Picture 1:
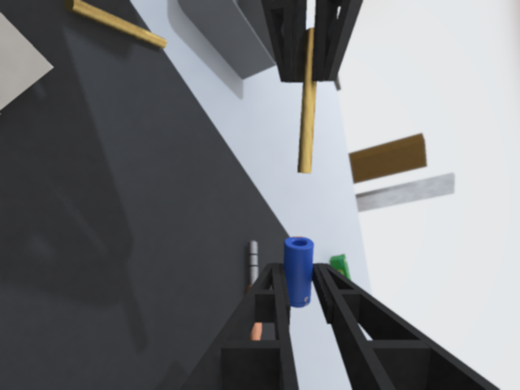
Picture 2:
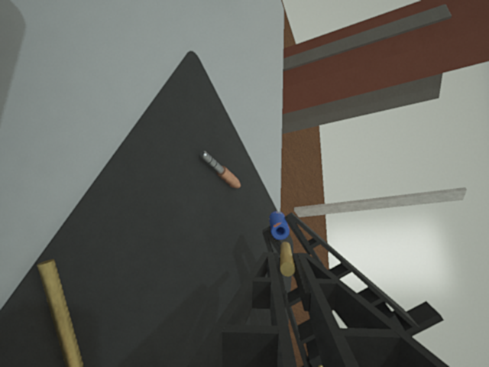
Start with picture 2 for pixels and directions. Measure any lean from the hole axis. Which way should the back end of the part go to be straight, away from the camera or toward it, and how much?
Away from the camera, 16 degrees.
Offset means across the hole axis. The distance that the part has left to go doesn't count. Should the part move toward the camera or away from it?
away
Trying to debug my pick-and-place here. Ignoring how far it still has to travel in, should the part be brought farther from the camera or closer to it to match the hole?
Farther
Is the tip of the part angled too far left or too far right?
Too far right
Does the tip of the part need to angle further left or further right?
Further left
